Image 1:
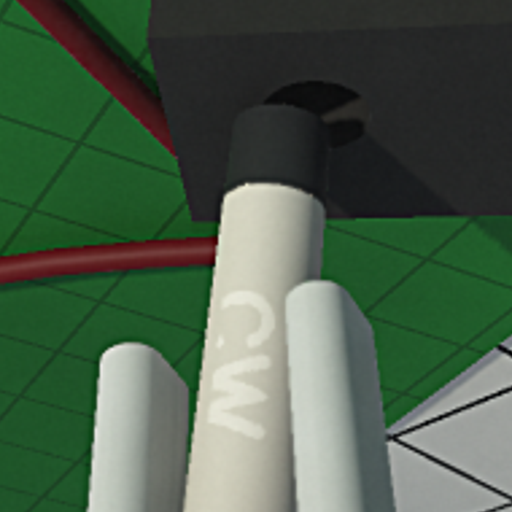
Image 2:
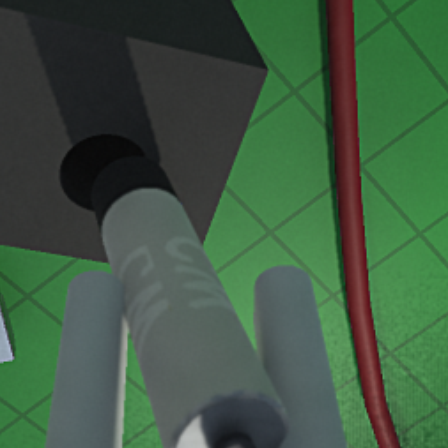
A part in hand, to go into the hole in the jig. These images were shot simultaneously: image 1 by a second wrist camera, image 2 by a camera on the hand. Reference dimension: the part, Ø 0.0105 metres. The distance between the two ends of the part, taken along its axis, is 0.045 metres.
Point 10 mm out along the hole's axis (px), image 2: (108, 218)
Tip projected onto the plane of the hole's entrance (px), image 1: (282, 113)
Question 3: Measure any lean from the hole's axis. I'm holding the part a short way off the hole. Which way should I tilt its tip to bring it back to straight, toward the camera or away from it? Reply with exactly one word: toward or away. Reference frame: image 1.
away
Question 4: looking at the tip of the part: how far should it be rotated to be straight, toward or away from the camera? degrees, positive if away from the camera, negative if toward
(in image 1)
+7°
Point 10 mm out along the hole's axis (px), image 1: (315, 196)
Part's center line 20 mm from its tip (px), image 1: (263, 313)
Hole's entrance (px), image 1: (315, 116)
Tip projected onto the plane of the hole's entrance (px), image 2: (129, 183)
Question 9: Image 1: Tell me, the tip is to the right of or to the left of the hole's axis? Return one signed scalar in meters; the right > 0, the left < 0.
-0.0036
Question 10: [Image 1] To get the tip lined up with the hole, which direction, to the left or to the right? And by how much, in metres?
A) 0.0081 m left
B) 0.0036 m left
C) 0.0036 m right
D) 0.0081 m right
C
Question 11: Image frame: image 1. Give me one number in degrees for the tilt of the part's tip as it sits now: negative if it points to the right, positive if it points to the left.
-4°
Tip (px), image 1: (282, 126)
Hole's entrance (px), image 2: (105, 173)
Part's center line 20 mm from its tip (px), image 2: (164, 278)
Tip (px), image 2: (130, 191)
